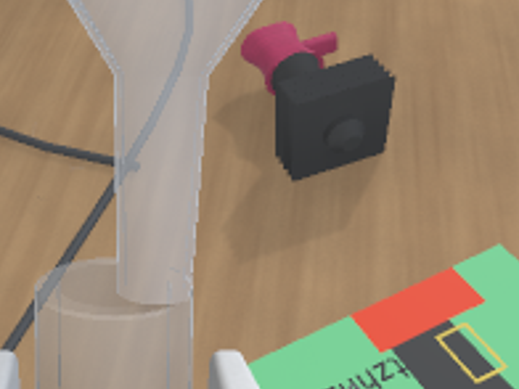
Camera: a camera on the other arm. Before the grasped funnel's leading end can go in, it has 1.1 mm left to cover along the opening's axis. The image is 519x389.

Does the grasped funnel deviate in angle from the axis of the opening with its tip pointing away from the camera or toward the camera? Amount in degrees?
Toward, 4°
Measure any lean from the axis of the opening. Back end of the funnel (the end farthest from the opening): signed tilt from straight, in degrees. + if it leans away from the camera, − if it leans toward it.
4°
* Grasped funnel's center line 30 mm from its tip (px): (162, 30)
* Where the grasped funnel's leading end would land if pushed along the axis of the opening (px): (154, 301)
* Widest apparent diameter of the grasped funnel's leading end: 73 px
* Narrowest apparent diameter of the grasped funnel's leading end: 23 px
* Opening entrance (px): (113, 283)
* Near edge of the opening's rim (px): (112, 306)
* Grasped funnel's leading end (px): (154, 292)
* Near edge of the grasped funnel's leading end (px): (155, 304)
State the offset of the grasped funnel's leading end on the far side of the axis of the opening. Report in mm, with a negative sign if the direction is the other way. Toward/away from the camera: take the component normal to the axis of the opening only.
-5.3
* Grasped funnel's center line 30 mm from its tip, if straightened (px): (157, 30)
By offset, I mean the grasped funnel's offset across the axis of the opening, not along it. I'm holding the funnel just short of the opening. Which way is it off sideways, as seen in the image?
Right.
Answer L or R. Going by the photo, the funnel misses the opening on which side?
R
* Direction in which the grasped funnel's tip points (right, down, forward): [-0.02, 0.99, 0.12]
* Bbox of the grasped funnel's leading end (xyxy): [118, 281, 190, 304]
